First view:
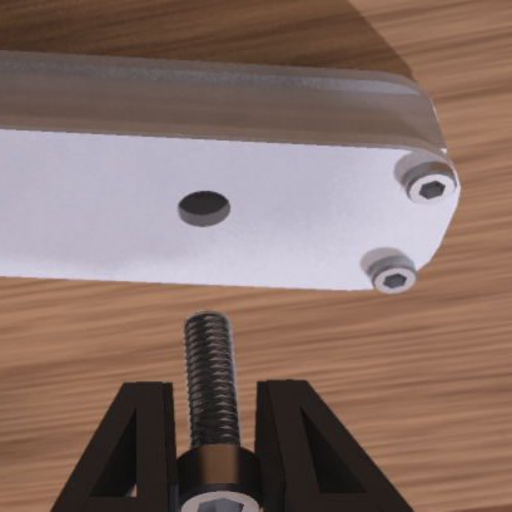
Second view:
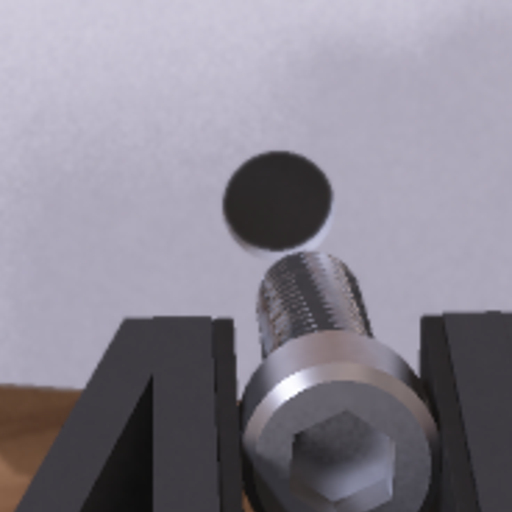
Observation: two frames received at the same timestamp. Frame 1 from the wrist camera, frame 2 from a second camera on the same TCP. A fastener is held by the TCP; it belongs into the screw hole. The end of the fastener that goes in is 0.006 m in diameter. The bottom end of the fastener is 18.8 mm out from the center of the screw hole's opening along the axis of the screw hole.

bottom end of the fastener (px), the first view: [207, 323]
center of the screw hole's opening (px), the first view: [203, 209]
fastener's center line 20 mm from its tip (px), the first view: [217, 478]
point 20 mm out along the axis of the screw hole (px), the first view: [213, 332]
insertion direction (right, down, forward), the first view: [-0.01, -0.69, 0.73]
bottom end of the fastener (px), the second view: [308, 299]
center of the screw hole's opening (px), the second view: [278, 206]
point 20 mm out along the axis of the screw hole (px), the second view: [297, 306]
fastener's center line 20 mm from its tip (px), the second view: [336, 437]
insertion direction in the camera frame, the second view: [-0.01, -0.08, 1.00]
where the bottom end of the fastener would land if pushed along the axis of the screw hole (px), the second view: [288, 206]
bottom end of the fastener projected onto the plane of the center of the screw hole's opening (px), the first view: [199, 209]

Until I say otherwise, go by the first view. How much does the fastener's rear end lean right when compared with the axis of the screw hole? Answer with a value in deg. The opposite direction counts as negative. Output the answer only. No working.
0

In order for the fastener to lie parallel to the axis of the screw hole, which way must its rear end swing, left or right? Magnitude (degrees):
0°

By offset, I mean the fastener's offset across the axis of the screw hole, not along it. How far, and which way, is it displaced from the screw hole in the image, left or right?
0.6 mm left

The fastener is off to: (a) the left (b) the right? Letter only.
a

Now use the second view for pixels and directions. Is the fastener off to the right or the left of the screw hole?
It's off to the right.
